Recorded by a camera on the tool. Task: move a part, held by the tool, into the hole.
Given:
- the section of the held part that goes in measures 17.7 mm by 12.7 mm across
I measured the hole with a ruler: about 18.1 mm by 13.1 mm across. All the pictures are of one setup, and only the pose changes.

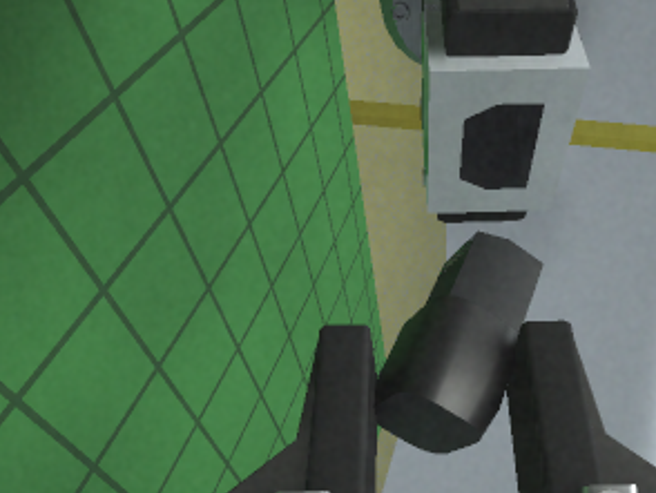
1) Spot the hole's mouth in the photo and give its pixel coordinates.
[498, 150]
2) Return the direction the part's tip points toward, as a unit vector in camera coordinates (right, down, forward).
[0.36, -0.79, 0.50]
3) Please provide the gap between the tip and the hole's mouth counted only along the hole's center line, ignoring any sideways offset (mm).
14.3 mm

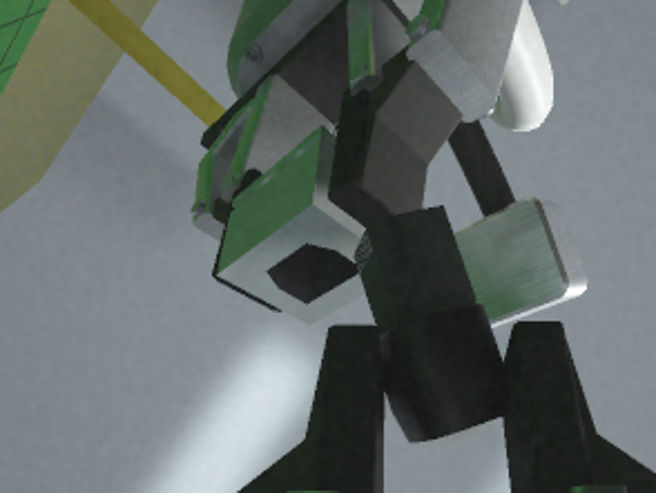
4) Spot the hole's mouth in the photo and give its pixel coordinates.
[311, 273]
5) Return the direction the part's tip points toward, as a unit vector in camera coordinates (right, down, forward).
[-0.31, -0.94, 0.11]
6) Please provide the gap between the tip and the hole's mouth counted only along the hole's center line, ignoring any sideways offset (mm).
6.7 mm

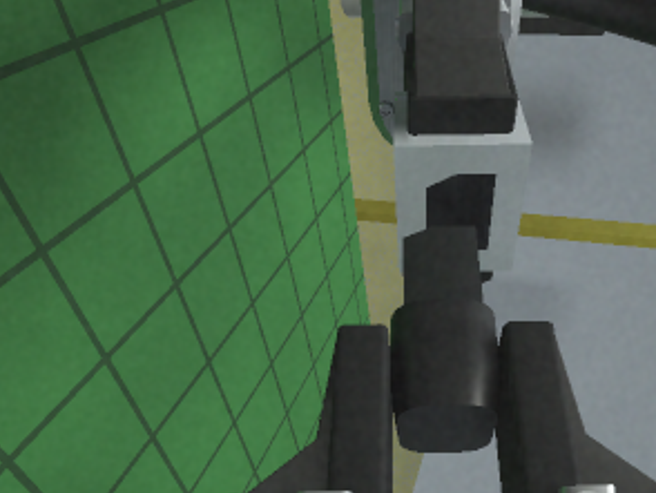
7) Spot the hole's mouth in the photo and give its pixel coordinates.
[458, 214]
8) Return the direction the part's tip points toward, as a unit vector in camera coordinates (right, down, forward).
[-0.02, -0.85, 0.53]
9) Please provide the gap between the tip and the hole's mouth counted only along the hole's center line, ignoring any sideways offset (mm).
11.6 mm

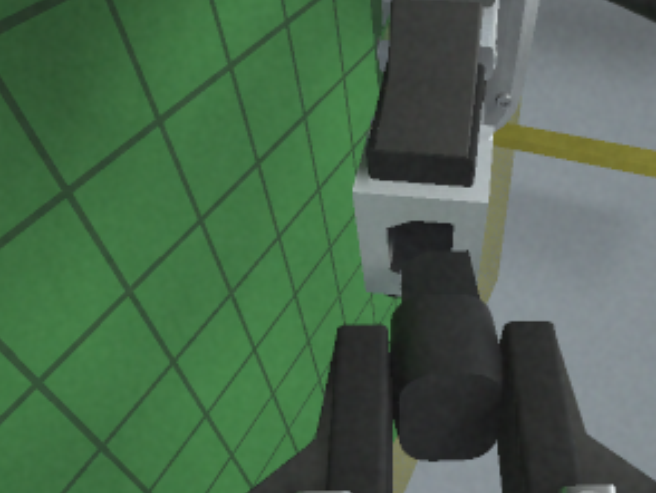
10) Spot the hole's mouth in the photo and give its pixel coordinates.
[419, 253]
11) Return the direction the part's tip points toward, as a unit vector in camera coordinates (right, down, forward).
[-0.05, -0.64, 0.77]
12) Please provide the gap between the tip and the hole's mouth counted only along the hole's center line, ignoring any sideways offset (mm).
8.6 mm

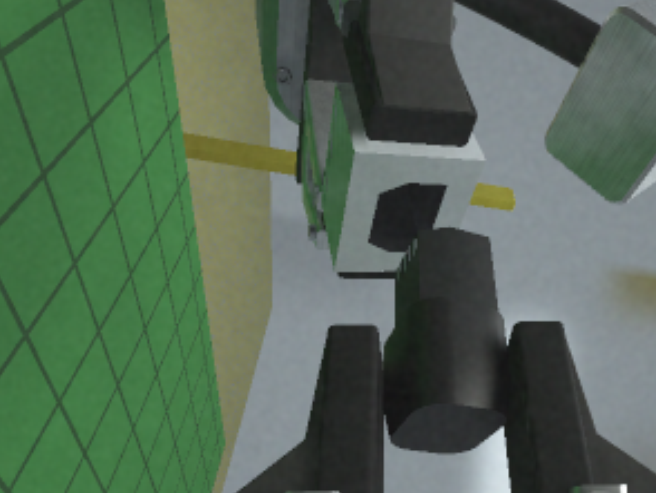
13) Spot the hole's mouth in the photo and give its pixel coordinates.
[404, 220]
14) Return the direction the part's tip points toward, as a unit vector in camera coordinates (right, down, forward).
[-0.02, -0.85, 0.53]
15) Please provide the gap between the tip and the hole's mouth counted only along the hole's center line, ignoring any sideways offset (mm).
12.3 mm

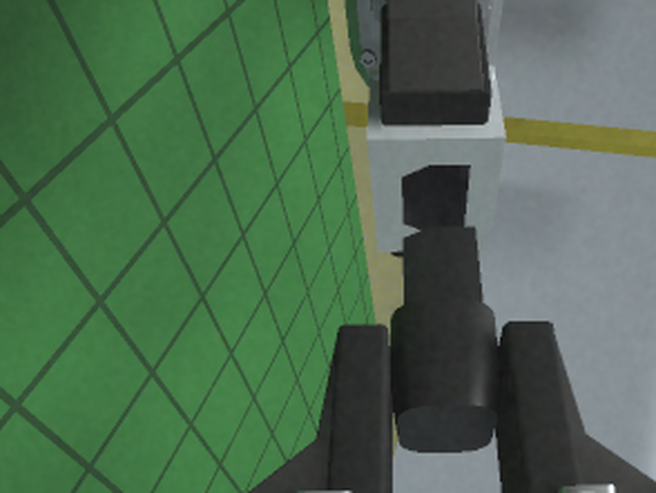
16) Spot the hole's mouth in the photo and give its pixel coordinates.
[434, 201]
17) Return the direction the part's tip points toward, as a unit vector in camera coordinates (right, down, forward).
[-0.02, -0.85, 0.53]
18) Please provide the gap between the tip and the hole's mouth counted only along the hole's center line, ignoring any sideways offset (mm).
15.2 mm

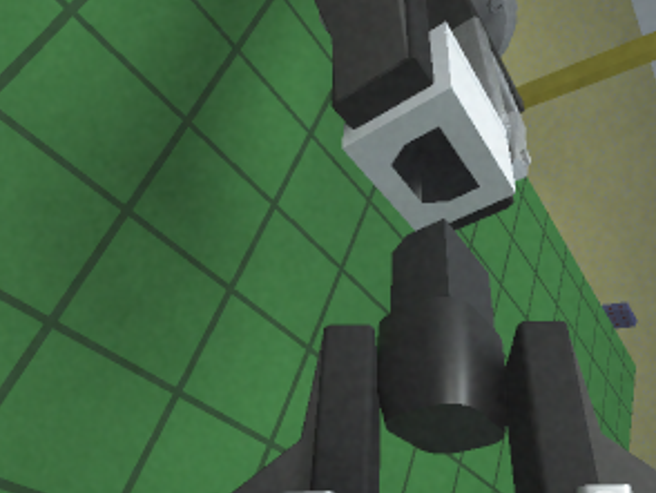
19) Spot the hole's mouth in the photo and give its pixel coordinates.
[433, 172]
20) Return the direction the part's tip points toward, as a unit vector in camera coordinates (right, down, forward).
[-0.02, -0.85, 0.53]
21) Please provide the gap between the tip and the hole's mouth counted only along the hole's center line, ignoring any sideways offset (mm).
23.8 mm

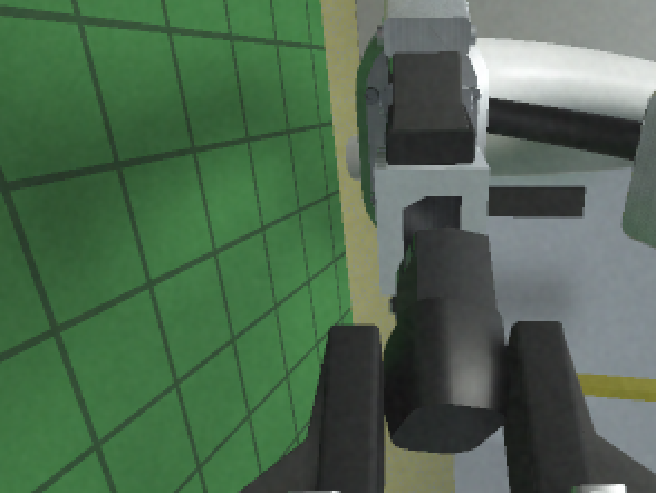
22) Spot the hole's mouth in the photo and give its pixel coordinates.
[431, 235]
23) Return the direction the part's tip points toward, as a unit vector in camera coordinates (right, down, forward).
[-0.02, -0.85, 0.53]
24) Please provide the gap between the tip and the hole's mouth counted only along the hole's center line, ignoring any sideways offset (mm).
23.8 mm
